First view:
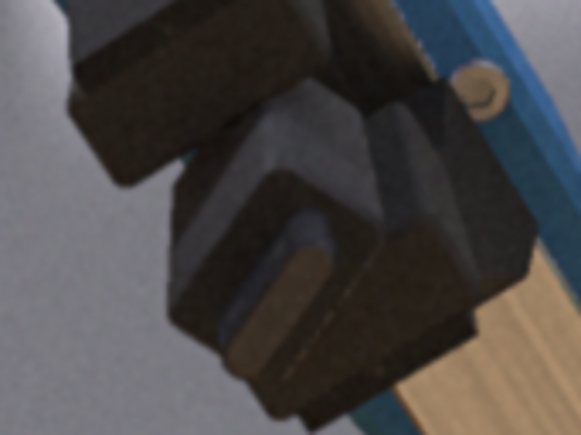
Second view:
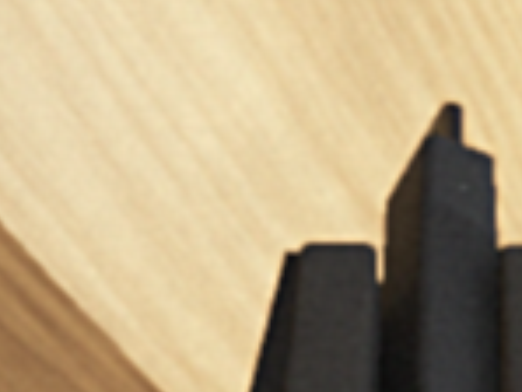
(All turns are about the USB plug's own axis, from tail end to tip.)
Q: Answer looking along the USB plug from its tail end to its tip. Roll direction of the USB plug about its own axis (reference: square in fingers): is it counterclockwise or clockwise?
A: Clockwise
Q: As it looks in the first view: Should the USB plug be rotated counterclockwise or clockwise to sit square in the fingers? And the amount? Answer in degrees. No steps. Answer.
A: Clockwise, 23°
